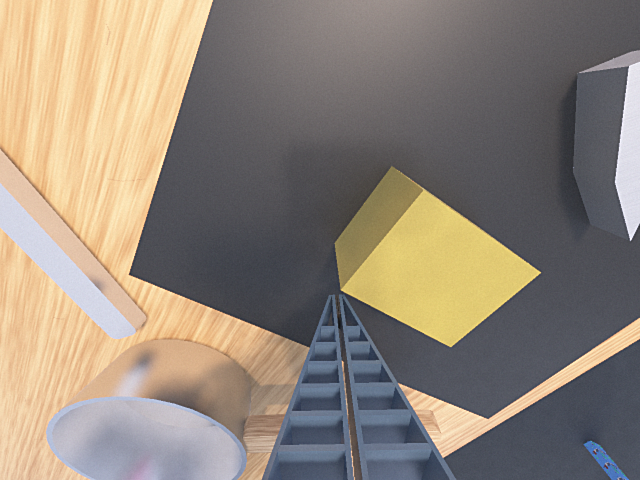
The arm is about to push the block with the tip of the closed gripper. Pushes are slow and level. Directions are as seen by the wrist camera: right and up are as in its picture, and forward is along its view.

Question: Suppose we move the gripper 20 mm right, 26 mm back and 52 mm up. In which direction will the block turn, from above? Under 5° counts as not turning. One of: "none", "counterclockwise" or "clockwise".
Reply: clockwise

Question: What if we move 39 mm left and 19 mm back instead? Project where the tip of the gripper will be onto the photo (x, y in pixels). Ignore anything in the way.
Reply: (261, 311)

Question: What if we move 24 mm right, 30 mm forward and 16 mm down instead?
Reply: (368, 314)
